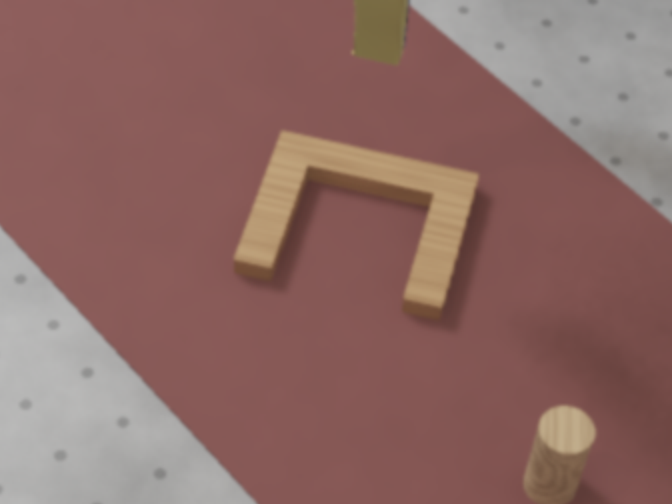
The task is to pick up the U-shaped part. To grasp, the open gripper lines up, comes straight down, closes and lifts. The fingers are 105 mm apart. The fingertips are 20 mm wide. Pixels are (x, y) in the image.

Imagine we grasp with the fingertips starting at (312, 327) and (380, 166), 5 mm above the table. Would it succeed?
No.
